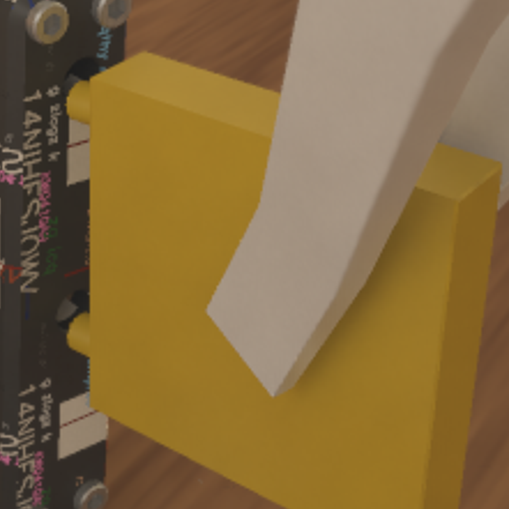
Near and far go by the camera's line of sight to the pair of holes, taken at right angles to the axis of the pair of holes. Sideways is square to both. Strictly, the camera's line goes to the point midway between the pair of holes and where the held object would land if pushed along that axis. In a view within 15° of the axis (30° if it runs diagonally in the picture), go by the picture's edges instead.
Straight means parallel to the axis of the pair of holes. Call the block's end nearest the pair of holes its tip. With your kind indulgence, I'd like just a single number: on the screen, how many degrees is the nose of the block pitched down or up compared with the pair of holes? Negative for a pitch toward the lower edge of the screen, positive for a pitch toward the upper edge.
-10.2°
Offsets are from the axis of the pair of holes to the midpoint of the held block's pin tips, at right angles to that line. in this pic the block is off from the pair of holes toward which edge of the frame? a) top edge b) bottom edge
b
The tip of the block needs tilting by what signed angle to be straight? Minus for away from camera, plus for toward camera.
-9.2°
